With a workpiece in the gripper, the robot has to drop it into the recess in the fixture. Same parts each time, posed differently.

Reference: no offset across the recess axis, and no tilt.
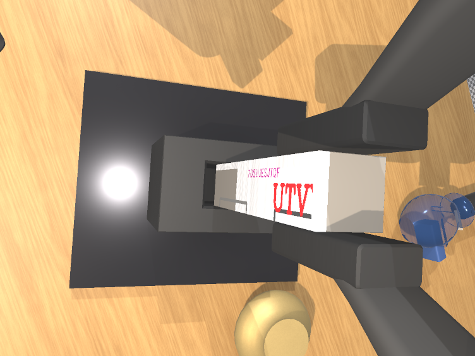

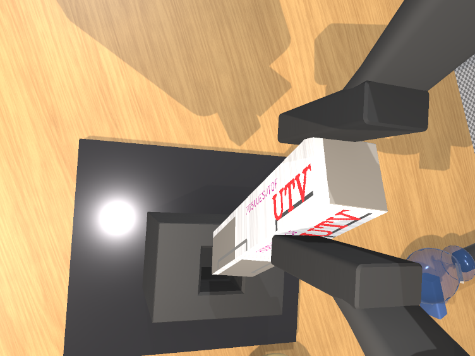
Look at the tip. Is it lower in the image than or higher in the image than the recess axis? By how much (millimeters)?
10.0 mm higher

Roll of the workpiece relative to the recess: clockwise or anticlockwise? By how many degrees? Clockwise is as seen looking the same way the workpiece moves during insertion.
4.7° clockwise

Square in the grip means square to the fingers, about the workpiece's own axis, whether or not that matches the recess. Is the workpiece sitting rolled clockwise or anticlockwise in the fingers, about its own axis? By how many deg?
4.8° clockwise

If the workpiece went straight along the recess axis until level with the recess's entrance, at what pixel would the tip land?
[223, 248]

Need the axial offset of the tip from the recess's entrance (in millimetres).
14.4

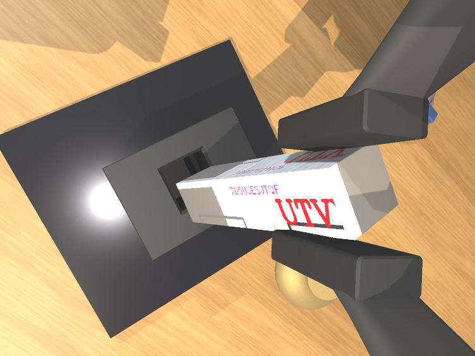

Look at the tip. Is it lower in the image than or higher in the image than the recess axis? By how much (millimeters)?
5.8 mm lower

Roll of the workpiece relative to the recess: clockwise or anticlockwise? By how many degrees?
2.8° clockwise

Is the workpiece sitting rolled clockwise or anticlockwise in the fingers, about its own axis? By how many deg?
27.9° anticlockwise

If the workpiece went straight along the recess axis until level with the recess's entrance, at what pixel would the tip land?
[199, 193]

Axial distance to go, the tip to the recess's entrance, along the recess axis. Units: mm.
Unclear from nearly end-on: roughly 0 to 13 mm. A side view would settle it.

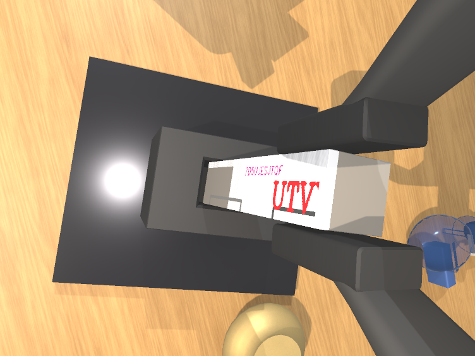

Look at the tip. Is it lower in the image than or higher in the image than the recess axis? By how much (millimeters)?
0.1 mm lower

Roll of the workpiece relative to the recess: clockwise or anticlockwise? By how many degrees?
0.8° clockwise

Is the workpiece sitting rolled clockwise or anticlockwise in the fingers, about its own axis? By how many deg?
5.5° clockwise

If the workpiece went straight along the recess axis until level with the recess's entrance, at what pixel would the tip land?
[224, 185]

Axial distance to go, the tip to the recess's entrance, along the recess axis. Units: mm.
Unclear from nearly end-on: roughly 0 to 10 mm. A side view would settle it.

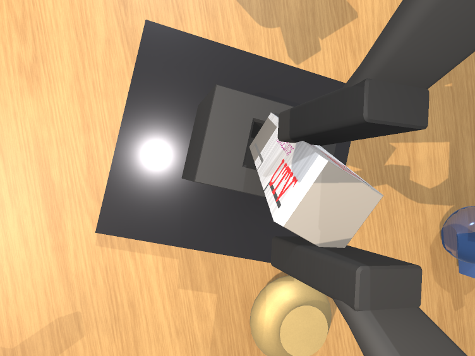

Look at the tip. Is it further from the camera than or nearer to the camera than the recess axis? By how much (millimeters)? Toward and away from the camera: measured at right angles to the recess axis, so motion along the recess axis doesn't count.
2.2 mm further

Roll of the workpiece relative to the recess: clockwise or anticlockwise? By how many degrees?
16.8° clockwise

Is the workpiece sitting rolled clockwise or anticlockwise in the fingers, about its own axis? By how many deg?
27.6° clockwise

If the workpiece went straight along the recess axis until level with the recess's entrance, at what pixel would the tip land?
[274, 140]

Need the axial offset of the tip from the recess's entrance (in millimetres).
3.3
